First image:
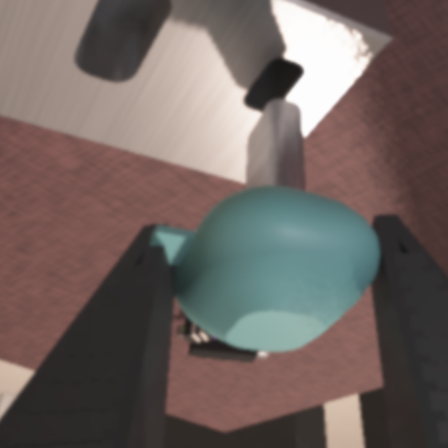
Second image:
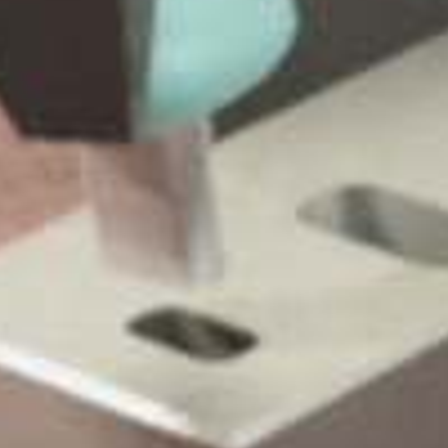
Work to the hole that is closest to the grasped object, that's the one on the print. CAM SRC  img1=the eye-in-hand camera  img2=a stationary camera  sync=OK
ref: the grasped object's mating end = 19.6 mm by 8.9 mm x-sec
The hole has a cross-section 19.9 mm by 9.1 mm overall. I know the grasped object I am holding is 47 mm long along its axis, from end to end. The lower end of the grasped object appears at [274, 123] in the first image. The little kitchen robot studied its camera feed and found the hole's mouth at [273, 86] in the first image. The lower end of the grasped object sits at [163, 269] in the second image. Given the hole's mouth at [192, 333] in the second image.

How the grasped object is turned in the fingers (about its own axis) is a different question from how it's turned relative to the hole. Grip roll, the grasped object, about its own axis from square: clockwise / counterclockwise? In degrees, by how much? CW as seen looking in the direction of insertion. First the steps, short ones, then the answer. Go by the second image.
Across its tip, its midline runs from [111, 256] to [216, 282]
Square in the fingers, that would run from [97, 268] to [230, 271]
So it's rolled about 23° clockwise
Answer: 23° clockwise

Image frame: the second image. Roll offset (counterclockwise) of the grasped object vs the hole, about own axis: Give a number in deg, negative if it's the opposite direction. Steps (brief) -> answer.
Across its tip, its midline runs from [111, 256] to [216, 282]
Matched to the hole, that would run from [116, 253] to [211, 285]
So it's rolled about 6° counterclockwise
Answer: 6

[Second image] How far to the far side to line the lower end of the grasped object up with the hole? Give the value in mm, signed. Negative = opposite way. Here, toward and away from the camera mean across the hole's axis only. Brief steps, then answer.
The second image: tip at [163, 269], hole at [192, 333]
The first image: tip at [274, 123], hole at [273, 86]
Let g be the gap along the axis, d the offset away from the second image's camera, and s the offset to the right in the second image
s ≈ -2.6 mm
In the second image it looks 9.0 mm out along the axis: 0.89 g + 0.45 d = 9.0
In the first image it looks 0.0 mm across the axis (right is positive): -0.93 d - 0.36 s = 0.0
Solving: g = 9.6 mm, d = 1.0 mm
Answer: -1.0
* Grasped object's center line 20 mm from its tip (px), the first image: [273, 197]
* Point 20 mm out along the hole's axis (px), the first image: [274, 151]
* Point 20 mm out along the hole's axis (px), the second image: [173, 200]
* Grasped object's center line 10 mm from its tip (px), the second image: [152, 201]
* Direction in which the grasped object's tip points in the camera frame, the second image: [0.05, 0.86, 0.51]
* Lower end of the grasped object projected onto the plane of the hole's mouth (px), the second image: [172, 332]
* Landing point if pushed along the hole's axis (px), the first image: [273, 93]

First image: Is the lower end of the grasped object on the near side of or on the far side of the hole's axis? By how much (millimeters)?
2.8 mm to the far side

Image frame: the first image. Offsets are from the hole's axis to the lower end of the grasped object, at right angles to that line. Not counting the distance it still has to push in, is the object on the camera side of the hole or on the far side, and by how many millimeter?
On the far side, 2.8 mm.
